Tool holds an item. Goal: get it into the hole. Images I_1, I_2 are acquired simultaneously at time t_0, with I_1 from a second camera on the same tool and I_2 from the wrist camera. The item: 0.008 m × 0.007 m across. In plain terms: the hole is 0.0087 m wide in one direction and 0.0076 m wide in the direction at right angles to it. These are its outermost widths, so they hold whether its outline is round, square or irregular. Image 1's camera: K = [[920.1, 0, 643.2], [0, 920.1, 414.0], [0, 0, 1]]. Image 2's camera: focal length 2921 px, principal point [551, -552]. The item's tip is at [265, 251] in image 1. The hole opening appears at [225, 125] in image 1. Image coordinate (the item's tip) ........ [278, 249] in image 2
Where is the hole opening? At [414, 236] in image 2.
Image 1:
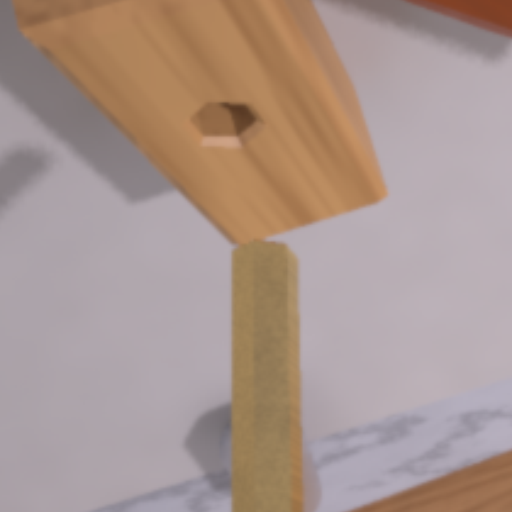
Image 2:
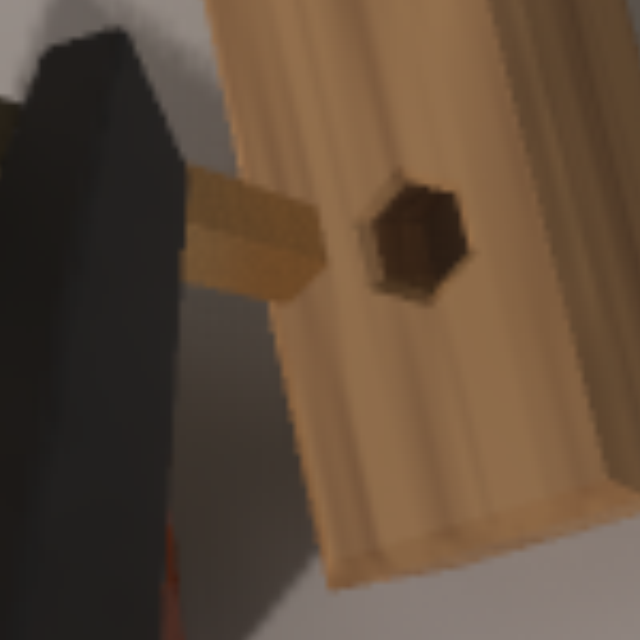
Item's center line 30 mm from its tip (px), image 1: [268, 478]
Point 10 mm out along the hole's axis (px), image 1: [242, 188]
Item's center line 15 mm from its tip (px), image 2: [214, 230]
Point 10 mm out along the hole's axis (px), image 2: [353, 233]
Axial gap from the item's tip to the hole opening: 20.3 mm
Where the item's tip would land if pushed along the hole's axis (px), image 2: [407, 252]
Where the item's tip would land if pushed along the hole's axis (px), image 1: [228, 119]
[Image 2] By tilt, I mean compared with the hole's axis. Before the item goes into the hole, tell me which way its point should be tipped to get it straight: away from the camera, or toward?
Toward
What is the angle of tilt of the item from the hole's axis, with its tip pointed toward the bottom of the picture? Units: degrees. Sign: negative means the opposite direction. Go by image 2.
+4
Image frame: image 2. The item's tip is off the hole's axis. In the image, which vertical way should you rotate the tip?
Up
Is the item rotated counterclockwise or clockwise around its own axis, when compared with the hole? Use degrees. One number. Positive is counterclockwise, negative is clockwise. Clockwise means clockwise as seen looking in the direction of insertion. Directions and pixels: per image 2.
0
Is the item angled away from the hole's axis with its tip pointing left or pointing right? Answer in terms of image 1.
Right
